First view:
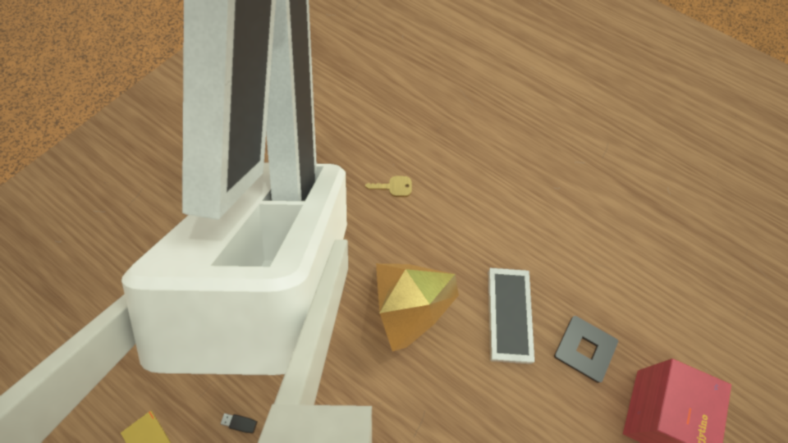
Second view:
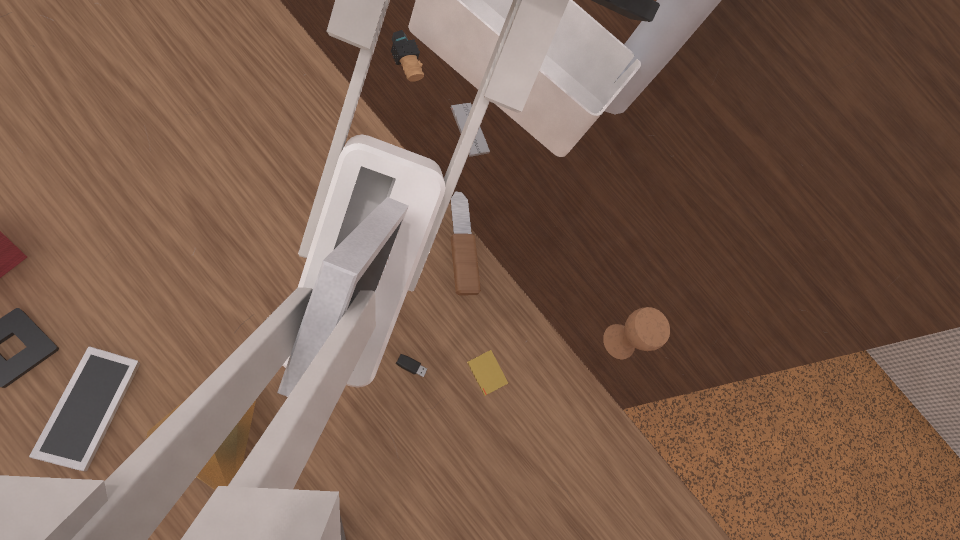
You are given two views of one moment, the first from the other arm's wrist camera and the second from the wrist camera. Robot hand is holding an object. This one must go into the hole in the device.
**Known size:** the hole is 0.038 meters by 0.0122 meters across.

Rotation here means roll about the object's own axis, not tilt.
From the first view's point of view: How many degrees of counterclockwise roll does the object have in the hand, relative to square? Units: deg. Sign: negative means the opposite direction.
-20
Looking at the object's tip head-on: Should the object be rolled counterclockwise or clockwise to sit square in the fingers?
clockwise
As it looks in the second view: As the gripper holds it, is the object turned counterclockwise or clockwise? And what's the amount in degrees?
clockwise, 20°
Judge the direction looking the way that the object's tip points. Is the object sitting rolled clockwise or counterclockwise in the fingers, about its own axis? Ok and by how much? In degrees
clockwise, 20°
